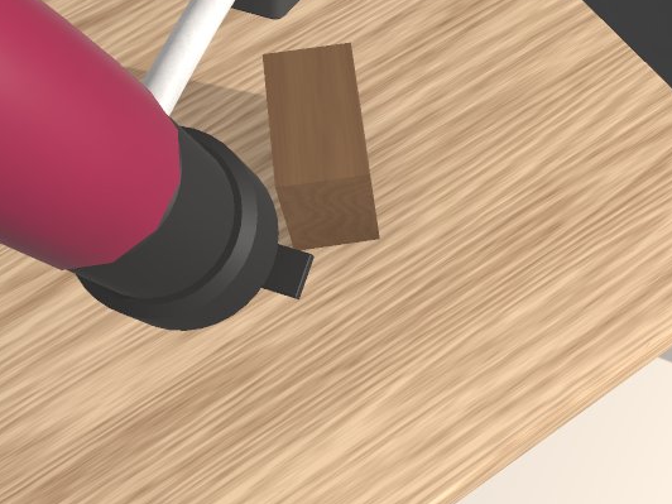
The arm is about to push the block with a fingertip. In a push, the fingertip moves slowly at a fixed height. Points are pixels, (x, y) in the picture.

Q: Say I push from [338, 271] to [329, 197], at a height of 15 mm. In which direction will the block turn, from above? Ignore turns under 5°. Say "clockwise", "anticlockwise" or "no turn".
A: no turn
